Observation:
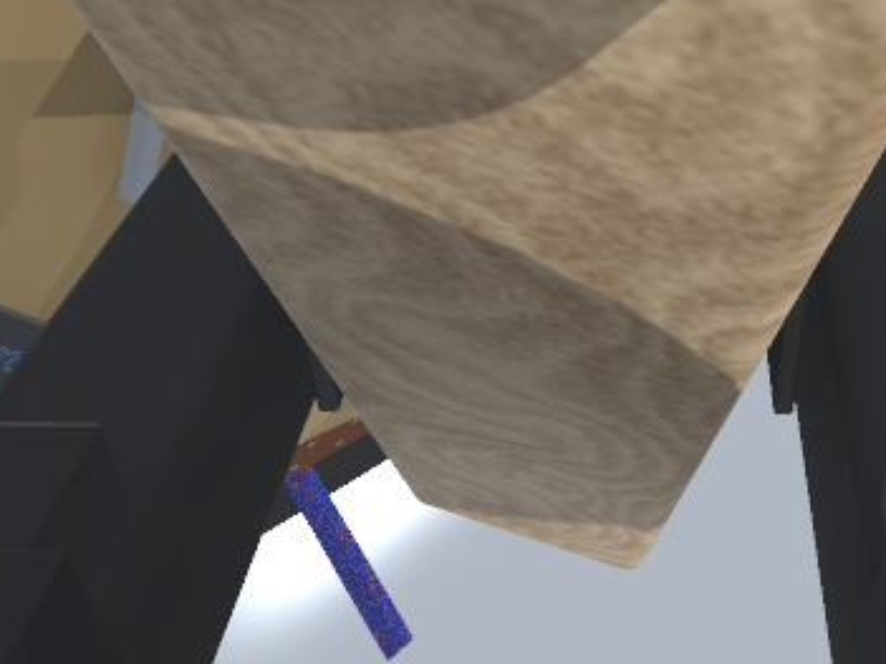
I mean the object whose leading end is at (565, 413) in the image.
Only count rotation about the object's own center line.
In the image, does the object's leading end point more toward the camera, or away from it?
Away

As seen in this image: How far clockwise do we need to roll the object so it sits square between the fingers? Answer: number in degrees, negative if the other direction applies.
-16
